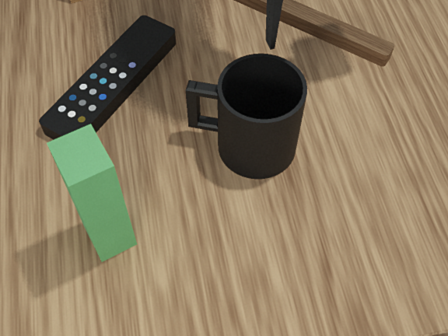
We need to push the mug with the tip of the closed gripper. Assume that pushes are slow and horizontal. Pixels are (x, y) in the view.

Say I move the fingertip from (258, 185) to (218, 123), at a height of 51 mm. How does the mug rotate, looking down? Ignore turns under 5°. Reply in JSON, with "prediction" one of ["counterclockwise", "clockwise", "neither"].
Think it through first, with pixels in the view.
In the view, it goes mostly up.
The center of mass is at (252, 121). Projected to the push's height, it's at (252, 111).
The push's line passes left of the center of mass.
Pushing up, left of the center of mass, turns it clockwise.
Answer: {"prediction": "clockwise"}
